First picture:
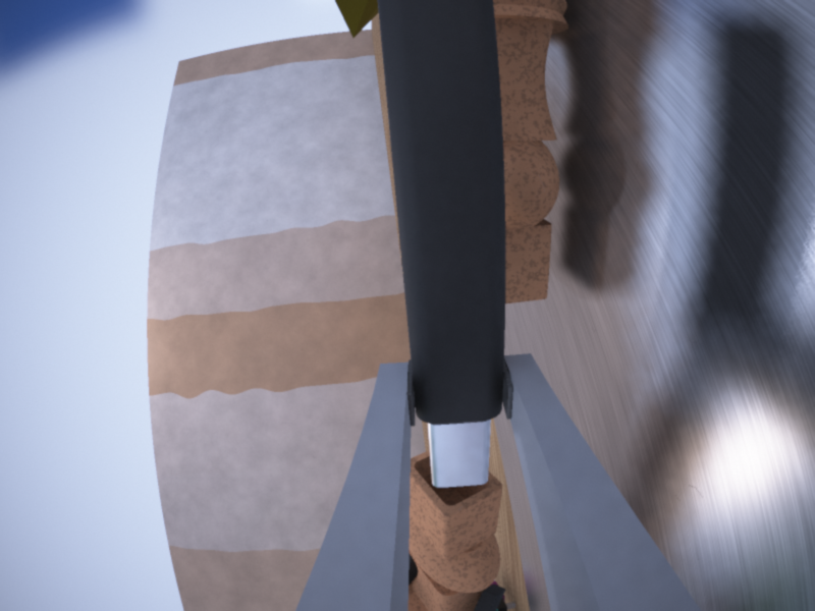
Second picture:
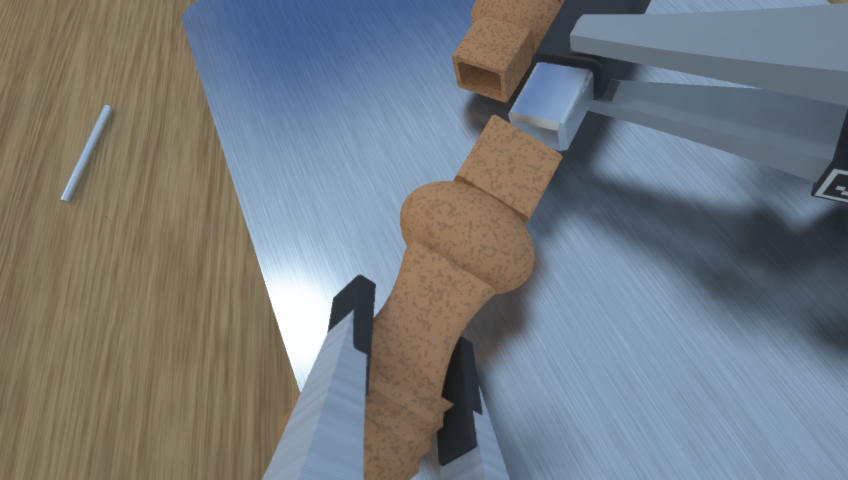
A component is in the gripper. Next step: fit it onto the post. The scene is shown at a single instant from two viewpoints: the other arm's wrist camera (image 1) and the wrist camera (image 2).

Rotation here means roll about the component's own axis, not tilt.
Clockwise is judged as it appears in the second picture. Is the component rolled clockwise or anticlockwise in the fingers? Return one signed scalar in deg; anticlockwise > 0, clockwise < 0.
24.8
